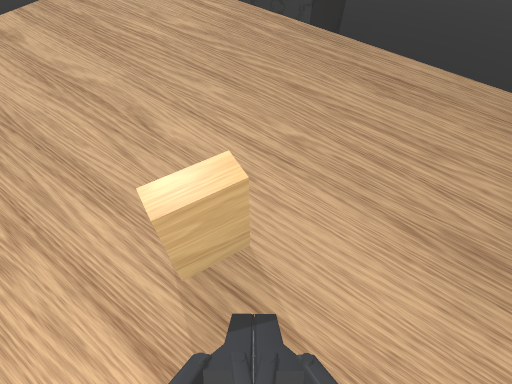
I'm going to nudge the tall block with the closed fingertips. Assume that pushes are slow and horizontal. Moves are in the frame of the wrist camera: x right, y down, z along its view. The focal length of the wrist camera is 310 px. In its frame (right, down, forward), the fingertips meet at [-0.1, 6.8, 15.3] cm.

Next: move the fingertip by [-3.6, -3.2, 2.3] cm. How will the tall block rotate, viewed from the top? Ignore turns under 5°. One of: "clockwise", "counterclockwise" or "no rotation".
clockwise

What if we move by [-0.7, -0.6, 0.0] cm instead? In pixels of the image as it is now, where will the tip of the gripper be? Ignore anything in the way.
[240, 318]

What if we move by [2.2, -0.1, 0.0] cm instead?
[298, 328]

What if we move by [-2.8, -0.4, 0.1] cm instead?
[198, 320]
